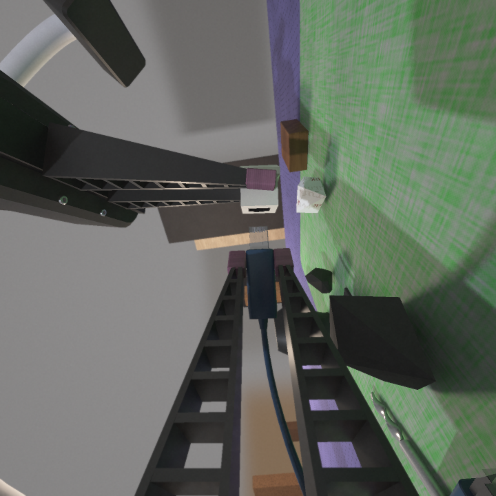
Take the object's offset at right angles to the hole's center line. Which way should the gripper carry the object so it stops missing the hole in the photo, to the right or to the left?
It should carry it to the right.

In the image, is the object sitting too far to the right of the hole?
No

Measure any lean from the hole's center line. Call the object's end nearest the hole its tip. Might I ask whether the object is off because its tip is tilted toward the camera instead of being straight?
No

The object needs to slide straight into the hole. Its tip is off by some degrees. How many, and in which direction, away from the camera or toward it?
10 degrees, away from the camera.

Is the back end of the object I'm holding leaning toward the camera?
Yes.
